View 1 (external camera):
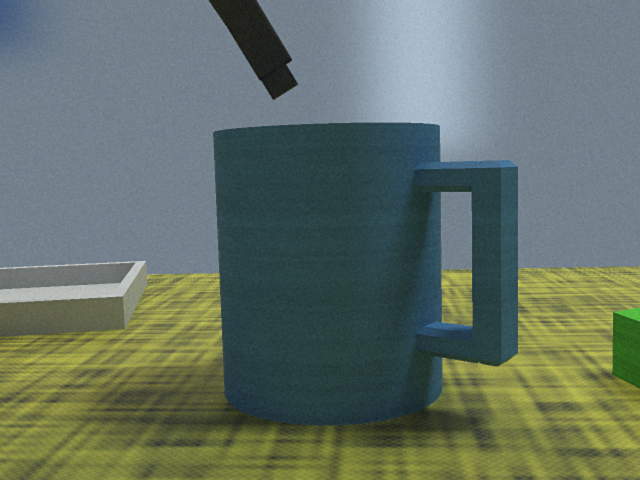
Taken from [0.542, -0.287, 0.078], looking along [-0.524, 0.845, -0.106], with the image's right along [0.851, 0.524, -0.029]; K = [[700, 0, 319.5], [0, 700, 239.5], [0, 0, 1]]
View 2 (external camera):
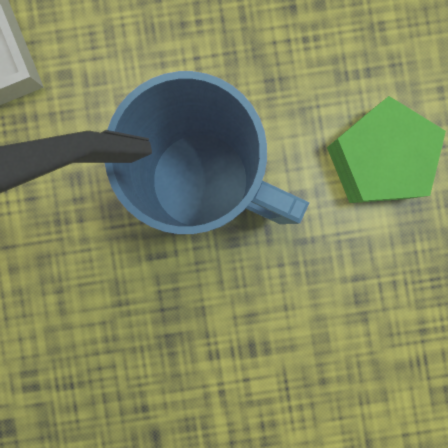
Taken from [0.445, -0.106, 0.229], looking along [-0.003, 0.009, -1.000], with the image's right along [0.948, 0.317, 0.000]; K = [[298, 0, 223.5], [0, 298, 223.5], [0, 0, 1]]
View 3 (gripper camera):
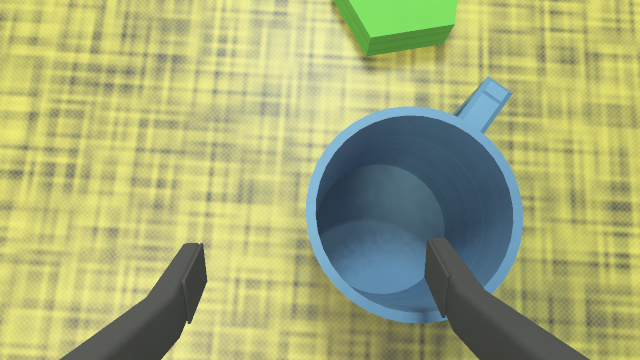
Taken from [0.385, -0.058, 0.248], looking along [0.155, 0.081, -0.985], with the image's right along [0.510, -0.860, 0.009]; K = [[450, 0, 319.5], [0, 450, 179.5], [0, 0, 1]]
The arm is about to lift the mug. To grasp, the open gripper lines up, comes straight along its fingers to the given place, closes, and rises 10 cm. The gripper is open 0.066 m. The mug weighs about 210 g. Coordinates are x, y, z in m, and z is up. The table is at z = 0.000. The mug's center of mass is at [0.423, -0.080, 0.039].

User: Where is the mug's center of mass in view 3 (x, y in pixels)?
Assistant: [398, 211]
